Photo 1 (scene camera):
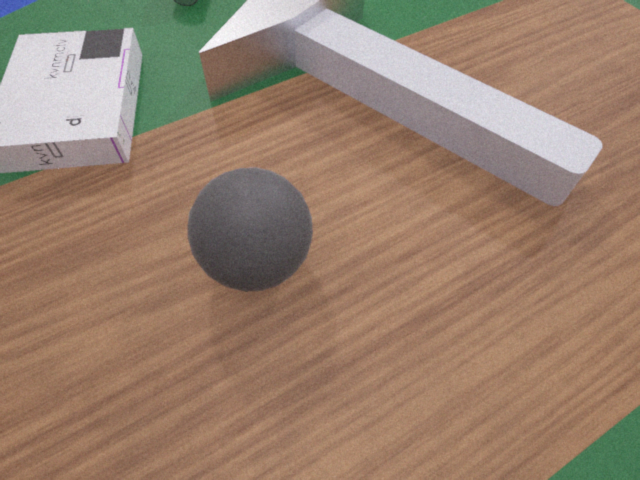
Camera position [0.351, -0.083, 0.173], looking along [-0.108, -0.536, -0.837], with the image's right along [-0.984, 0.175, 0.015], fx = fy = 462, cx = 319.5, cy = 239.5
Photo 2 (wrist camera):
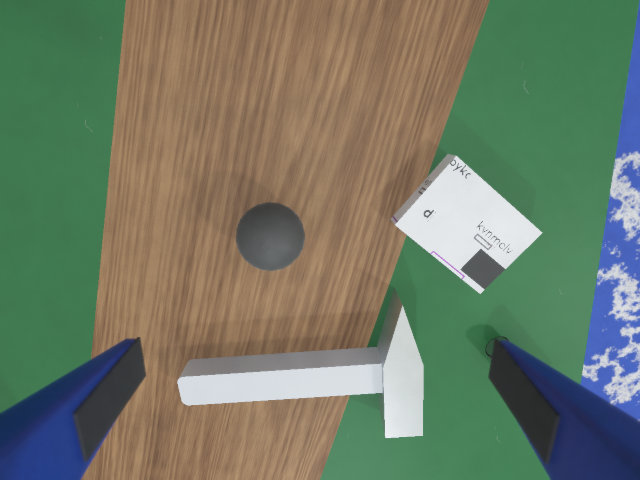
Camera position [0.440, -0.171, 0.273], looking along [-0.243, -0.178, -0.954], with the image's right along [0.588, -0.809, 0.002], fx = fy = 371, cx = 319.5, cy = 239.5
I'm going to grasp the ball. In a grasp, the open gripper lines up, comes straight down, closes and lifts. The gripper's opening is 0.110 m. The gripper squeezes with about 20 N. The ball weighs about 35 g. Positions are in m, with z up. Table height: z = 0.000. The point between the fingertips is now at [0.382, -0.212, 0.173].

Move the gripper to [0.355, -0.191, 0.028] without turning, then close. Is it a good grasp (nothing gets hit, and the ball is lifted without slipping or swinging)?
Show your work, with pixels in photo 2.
Open fingertips: [192, 242] and [350, 243]
Their height above the table: 0.028 m
Way in: clear.
The fingers overlap it by 0.020 m from their tips.
Width at the pads: 0.046 m
Once gripped, the pads press on it about 10° from head-on.
Weight: about 35 g
Center of mass: [270, 236], 0.004 m horizontally from the middle of where it's gripped
The pads can hold that.
Answer: Yes

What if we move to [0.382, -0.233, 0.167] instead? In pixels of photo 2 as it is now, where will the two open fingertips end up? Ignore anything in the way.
[206, 378] and [529, 380]
